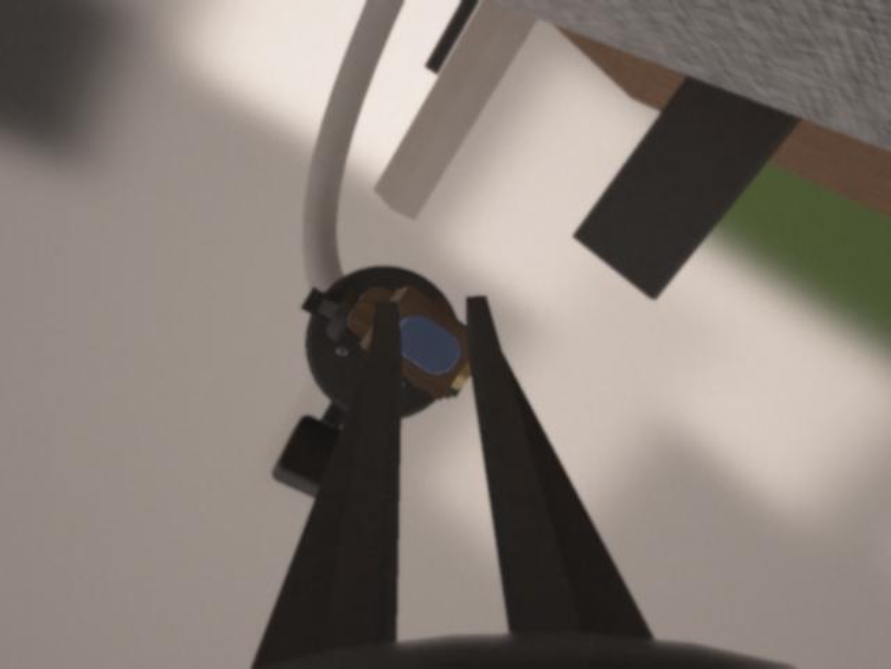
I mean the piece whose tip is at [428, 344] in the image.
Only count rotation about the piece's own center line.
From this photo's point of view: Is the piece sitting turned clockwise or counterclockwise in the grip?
Clockwise
